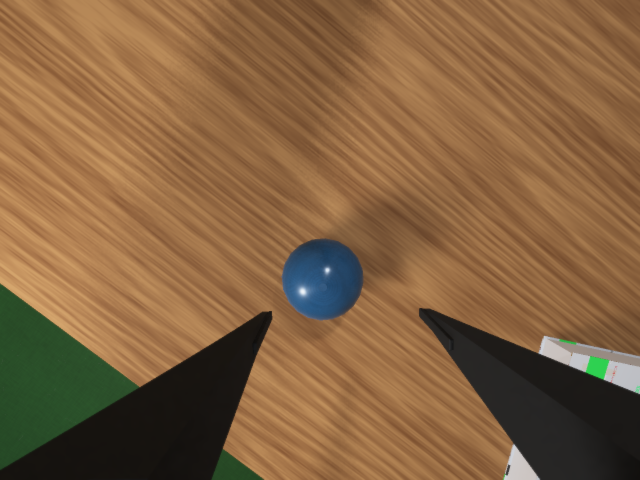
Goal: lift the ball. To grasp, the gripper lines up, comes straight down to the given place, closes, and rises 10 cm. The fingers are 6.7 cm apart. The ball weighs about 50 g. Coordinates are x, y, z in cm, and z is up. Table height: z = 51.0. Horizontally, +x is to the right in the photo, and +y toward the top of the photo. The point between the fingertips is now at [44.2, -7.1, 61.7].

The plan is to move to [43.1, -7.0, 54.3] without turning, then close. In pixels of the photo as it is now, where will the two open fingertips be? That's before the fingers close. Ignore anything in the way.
[270, 281] and [372, 279]

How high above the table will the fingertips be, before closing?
3.3 cm

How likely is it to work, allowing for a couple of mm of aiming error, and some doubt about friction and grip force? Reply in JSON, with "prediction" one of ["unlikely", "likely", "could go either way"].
{"prediction": "likely"}

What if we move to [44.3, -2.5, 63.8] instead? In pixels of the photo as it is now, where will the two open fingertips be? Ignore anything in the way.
[266, 217] and [438, 213]

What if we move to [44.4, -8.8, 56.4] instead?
[286, 318] and [398, 316]

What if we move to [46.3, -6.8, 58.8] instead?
[318, 294] and [444, 292]

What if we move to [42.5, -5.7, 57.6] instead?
[251, 270] and [370, 268]

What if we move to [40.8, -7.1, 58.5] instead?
[217, 298] and [341, 295]

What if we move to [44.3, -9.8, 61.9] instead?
[273, 374] and [420, 371]

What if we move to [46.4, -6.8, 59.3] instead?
[320, 296] and [449, 293]

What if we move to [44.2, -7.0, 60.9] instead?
[274, 308] and [414, 305]
